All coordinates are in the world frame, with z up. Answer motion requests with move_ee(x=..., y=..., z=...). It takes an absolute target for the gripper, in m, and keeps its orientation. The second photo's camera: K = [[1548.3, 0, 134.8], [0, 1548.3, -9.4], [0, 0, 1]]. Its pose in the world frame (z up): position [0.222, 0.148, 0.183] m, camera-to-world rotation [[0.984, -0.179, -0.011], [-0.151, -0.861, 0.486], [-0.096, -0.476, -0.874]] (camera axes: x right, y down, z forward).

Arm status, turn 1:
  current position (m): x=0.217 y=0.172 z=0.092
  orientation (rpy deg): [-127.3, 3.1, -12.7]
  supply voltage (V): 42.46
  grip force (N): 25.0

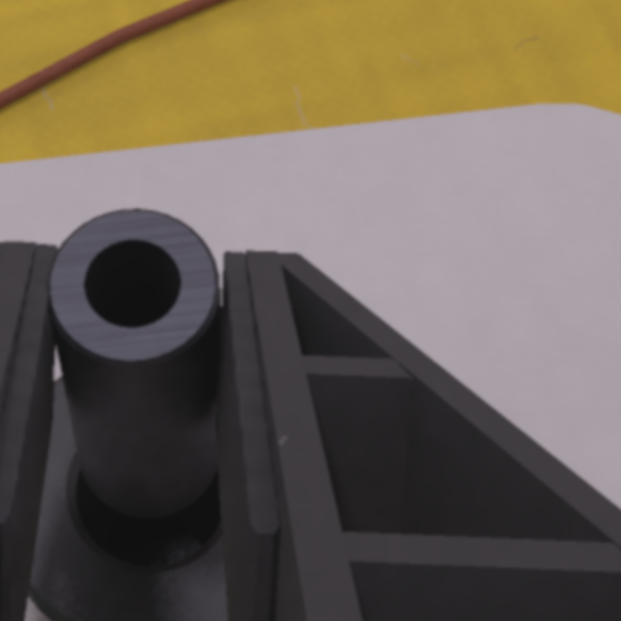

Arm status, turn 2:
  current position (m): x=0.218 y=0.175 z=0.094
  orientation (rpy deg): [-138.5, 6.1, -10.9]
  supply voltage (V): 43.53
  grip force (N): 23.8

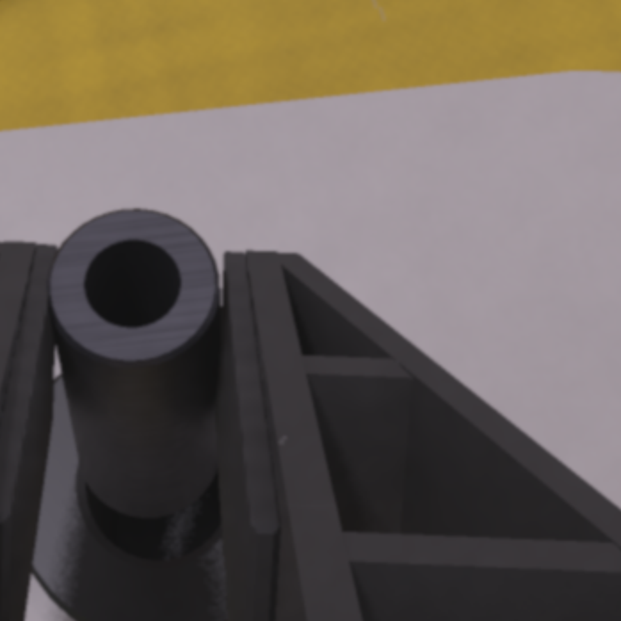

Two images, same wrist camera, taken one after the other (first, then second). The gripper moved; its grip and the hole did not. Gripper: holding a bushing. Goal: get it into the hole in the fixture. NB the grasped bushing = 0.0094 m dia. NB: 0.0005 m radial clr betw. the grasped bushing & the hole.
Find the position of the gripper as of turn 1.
x=0.217 y=0.172 z=0.092
